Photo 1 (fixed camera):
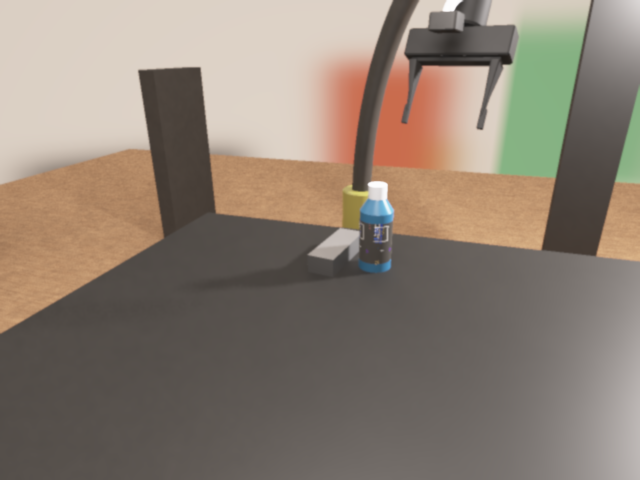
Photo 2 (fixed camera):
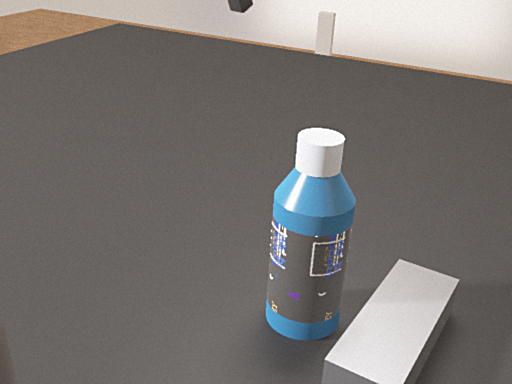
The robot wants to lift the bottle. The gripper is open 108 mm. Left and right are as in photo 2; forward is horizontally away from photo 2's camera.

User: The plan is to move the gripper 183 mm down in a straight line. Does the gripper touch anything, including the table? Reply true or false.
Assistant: false
